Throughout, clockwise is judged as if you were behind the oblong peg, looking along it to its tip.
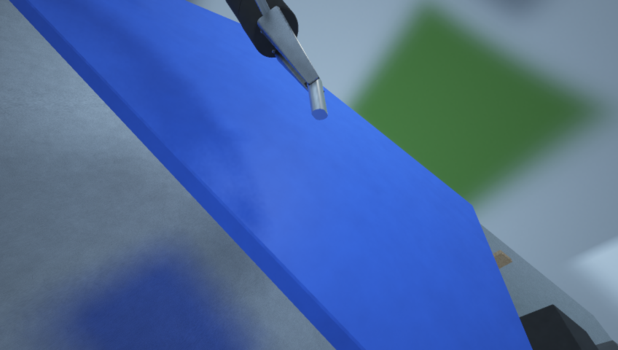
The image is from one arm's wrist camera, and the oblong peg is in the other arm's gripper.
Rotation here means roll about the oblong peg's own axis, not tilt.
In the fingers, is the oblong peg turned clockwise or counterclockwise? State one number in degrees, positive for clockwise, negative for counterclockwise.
9
